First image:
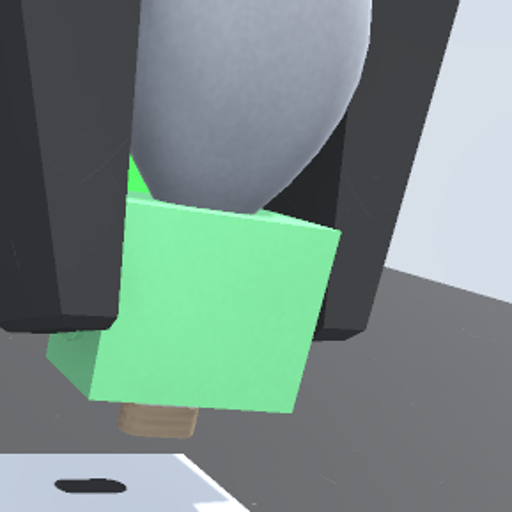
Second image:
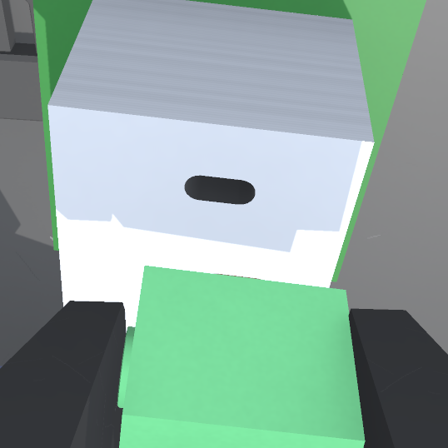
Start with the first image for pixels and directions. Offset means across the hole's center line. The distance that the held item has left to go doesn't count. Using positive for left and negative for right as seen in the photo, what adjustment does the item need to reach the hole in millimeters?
+6 mm

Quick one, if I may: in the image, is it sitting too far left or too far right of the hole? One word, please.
right

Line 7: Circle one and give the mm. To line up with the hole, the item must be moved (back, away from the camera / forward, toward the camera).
Back, away from the camera, 5 mm
